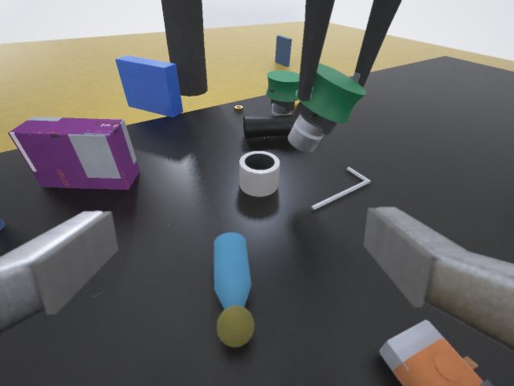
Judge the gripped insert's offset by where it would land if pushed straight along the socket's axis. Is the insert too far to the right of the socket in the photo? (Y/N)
Y
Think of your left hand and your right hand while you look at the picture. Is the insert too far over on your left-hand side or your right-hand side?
It's too far over on the right-hand side.
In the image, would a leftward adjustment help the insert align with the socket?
Yes
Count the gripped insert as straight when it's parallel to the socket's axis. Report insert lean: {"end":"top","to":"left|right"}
{"end":"top","to":"right"}
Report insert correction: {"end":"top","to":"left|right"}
{"end":"top","to":"left"}
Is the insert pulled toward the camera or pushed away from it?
pushed
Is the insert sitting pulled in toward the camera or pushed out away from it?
Pushed out away from the camera, 6.3 mm.
